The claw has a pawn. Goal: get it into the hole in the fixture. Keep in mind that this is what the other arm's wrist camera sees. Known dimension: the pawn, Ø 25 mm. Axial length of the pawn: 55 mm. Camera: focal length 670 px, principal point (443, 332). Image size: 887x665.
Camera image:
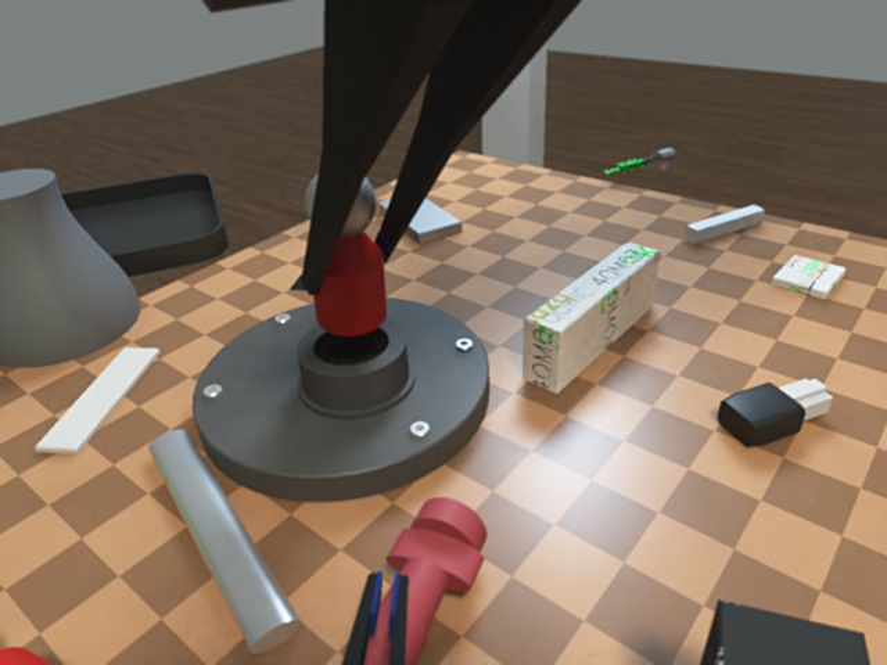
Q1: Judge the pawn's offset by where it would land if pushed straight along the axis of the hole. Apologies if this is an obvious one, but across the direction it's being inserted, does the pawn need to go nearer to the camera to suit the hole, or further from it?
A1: nearer
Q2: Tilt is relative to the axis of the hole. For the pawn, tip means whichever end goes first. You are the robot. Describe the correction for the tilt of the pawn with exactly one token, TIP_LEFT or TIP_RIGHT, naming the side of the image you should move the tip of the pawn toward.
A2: TIP_RIGHT
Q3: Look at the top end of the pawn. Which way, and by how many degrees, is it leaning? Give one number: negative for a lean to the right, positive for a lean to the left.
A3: -2°
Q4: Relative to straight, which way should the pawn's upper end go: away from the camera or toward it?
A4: Its upper end should go away from the camera.
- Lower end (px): (351, 315)
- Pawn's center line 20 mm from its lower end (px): (347, 267)
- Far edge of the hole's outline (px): (348, 323)
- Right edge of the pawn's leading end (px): (385, 312)
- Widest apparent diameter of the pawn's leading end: 68 px
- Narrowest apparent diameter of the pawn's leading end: 39 px
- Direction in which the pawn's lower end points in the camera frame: [0.00, 0.80, 0.60]
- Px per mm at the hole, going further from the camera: 1.6
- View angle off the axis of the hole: 57°
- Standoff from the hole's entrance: 7 mm
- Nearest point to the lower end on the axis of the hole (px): (348, 325)
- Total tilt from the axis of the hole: 5°
